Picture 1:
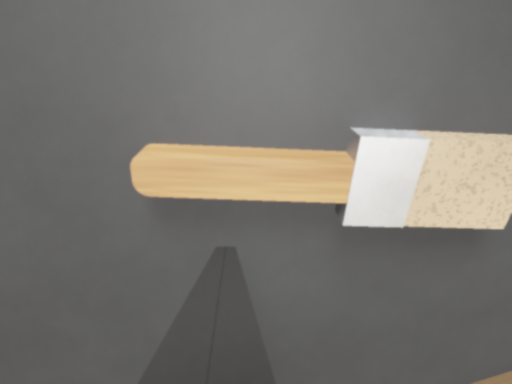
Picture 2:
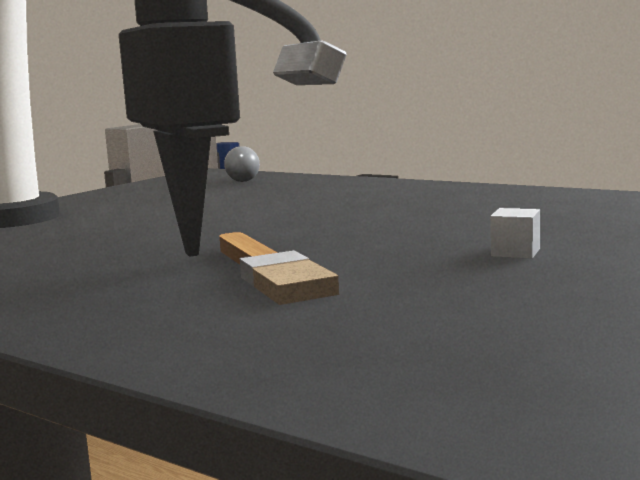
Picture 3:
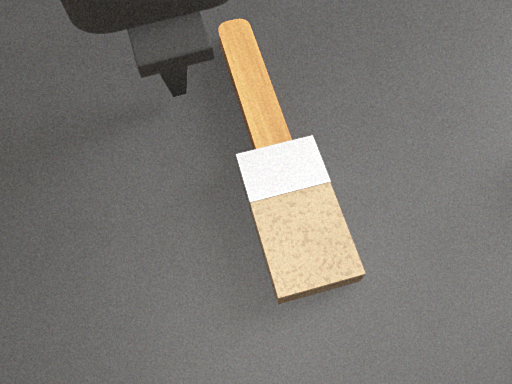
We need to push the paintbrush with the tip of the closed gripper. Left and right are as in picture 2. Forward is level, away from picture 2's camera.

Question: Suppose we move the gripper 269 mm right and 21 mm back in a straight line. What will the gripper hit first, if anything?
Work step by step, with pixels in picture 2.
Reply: Path of the gripper's tip: (192, 255) to (587, 244)
Height above the table: 8 mm to 8 mm
After 30 mm, a finger hits the paintbrush at (240, 248).
Answer: The paintbrush
